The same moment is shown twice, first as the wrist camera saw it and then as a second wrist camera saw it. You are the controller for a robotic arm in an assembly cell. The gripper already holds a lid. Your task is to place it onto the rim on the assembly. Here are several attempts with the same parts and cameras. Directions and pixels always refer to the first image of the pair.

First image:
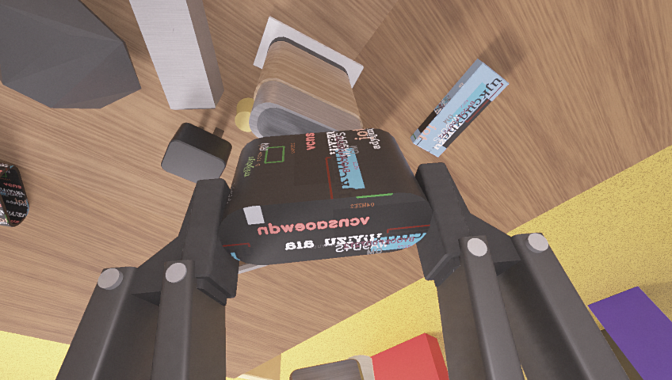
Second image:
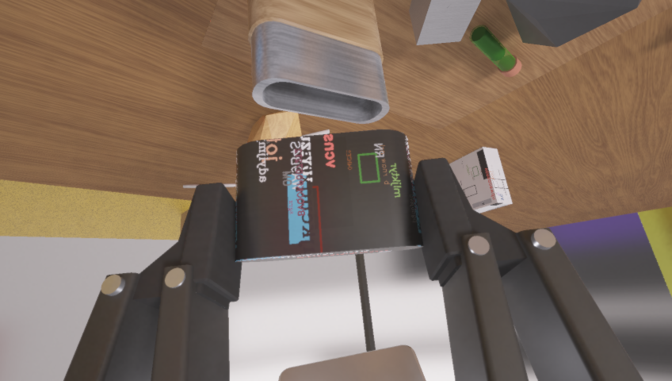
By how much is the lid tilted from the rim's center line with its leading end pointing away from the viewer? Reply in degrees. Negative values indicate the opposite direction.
2

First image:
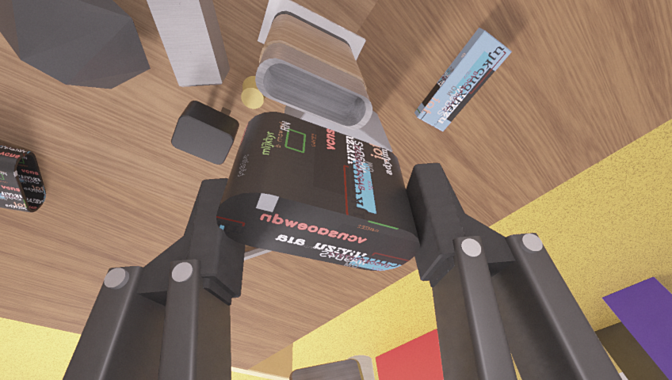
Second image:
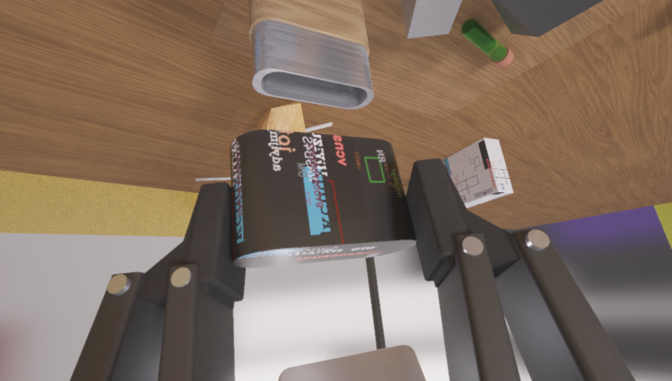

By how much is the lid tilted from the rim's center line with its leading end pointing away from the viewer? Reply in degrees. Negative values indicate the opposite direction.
-5

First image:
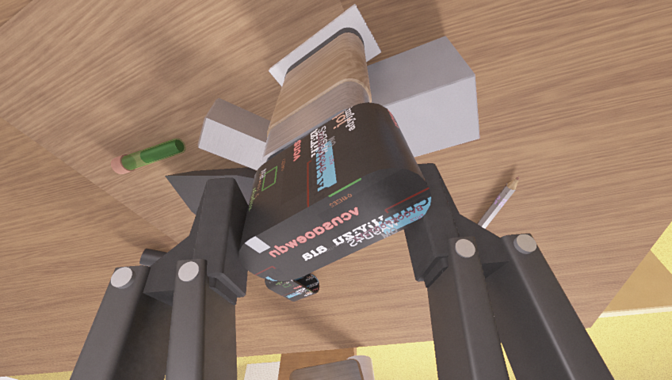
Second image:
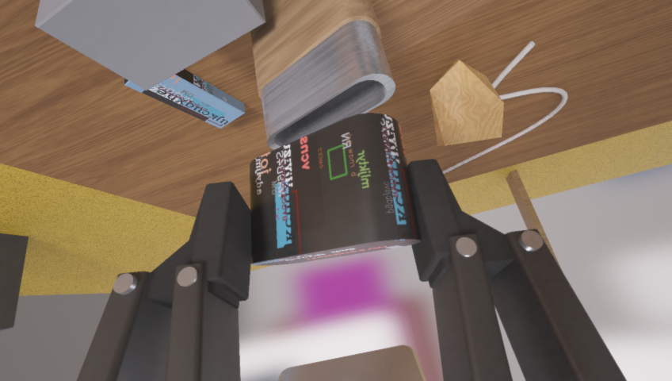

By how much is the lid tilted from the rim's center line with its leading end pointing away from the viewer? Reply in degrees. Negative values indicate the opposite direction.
4
